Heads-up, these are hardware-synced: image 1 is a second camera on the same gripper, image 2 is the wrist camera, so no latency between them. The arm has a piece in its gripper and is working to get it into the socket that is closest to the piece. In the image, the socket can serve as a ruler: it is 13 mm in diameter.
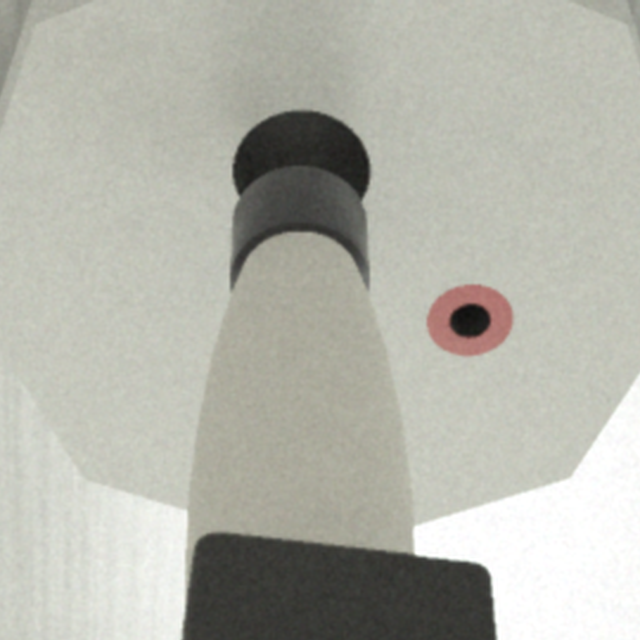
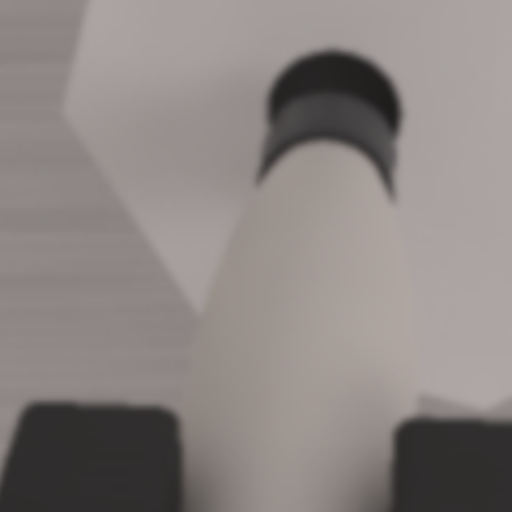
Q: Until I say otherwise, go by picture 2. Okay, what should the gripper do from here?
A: It's lined up and straight, so guide it straight in.
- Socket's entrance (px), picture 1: (301, 172)
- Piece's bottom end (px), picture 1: (299, 222)
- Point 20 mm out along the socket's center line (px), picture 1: (301, 296)
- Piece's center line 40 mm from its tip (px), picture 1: (300, 512)
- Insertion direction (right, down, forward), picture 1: [0.00, -0.72, 0.70]
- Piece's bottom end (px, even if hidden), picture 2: (329, 151)
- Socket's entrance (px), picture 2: (334, 113)
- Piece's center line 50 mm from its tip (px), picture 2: (297, 434)
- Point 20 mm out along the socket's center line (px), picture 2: (323, 204)
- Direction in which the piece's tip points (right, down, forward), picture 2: [-0.02, -0.46, 0.89]
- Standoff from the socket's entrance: 8.5 mm
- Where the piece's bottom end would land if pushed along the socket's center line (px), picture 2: (334, 114)
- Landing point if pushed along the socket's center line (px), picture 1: (299, 172)
